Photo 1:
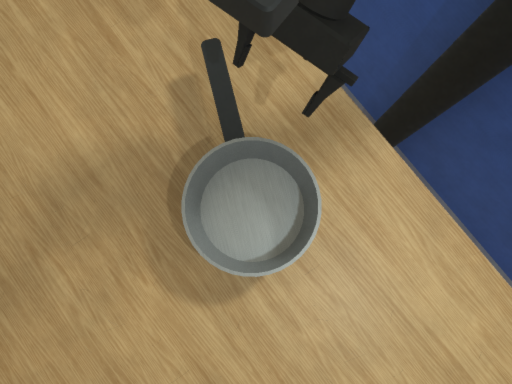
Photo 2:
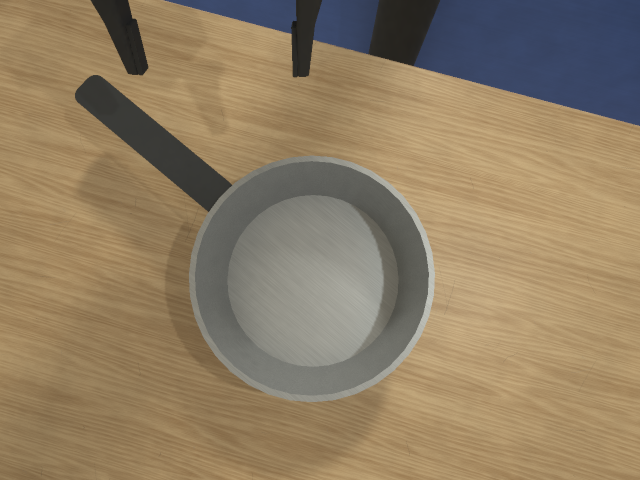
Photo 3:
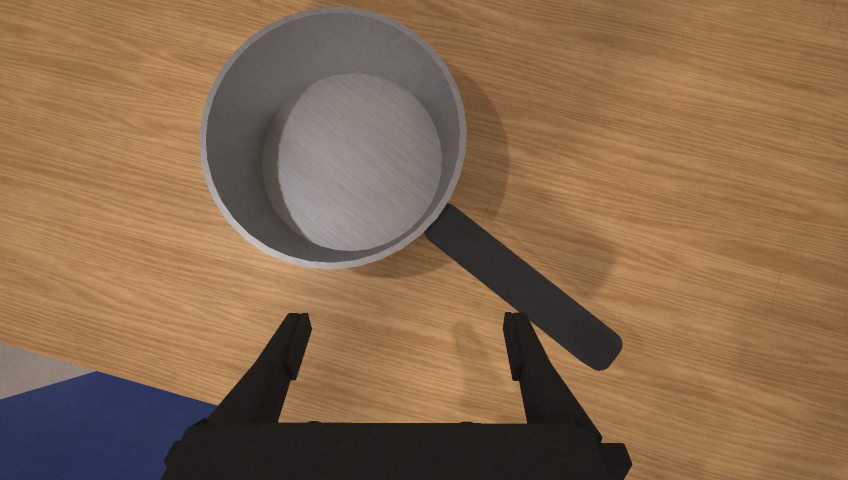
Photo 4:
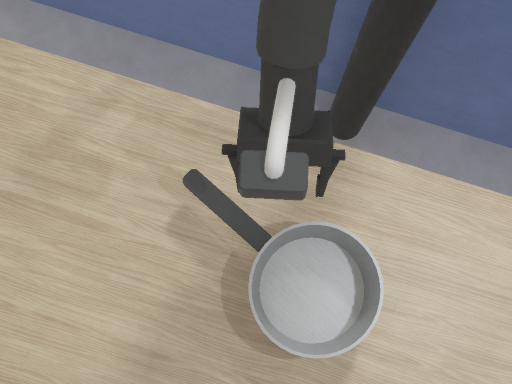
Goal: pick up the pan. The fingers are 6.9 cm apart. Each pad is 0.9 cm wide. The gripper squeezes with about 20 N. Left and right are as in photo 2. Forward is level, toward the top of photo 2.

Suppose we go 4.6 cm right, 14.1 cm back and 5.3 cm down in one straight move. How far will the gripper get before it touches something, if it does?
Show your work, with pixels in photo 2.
Path of the gripper's tip: [219, 73] to [316, 366]
Height above the table: 11.6 cm to 6.4 cm
Nothing is in the way.
Answer: All the way
